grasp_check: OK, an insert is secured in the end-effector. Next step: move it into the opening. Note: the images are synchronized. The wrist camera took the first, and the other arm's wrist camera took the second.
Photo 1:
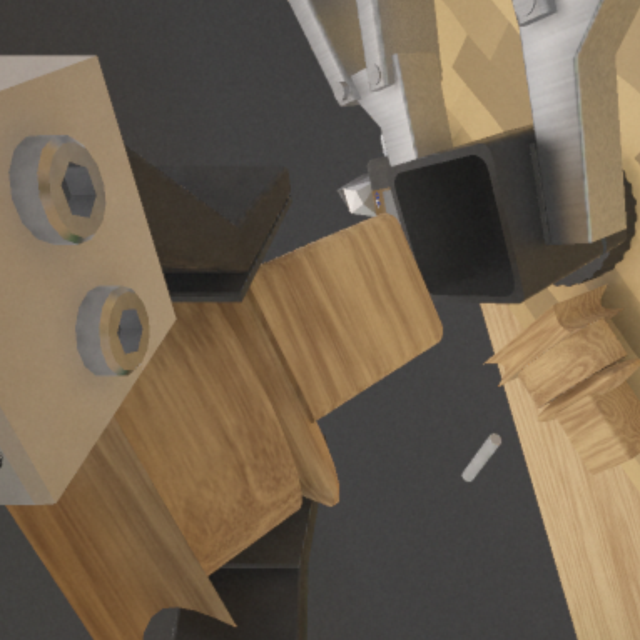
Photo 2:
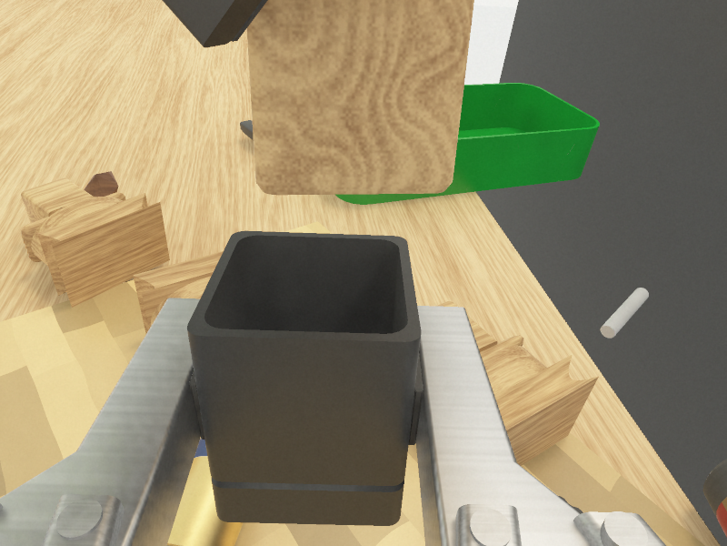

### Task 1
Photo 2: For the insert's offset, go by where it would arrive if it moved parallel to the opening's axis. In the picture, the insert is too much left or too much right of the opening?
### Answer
Too much right
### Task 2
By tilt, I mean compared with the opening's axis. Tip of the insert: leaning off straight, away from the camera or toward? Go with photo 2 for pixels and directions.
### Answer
Toward
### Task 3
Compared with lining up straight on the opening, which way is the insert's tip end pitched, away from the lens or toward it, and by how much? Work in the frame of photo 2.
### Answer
Toward the lens, 2°
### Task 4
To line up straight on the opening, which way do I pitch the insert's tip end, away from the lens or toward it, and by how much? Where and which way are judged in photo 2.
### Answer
Away from the lens, 2°
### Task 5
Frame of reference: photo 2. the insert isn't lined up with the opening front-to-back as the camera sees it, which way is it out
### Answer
back, away from the camera
